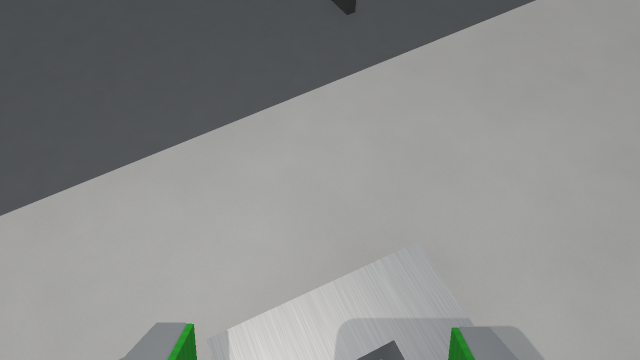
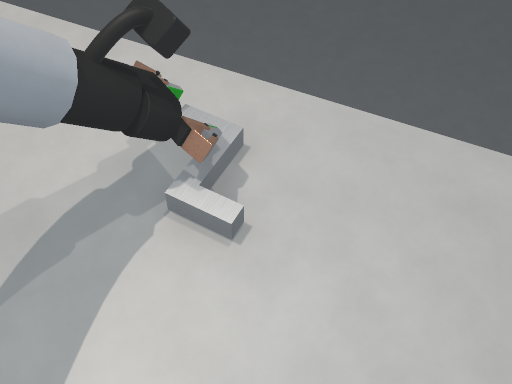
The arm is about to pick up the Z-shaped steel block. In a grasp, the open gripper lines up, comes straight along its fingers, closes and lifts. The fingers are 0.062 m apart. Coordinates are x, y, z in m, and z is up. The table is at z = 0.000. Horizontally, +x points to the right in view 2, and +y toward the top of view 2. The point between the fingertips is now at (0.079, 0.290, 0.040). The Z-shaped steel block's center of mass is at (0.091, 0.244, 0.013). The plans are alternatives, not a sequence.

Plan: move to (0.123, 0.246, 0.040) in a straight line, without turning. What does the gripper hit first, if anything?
Nothing

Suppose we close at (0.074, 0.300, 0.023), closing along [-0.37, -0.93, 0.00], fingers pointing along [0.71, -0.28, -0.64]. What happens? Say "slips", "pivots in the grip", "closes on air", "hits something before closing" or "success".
pivots in the grip

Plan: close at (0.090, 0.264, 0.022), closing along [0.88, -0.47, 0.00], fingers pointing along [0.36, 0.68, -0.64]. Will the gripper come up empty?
No.

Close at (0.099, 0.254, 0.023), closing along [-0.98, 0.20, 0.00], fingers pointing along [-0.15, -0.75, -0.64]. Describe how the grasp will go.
It swings in the fingers, since they grip too far from its center of mass.

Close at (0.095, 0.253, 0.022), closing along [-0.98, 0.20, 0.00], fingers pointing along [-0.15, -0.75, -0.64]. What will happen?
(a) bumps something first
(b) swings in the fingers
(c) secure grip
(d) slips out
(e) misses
b

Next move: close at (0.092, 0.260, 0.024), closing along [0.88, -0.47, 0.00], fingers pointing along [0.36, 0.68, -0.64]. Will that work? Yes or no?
Yes
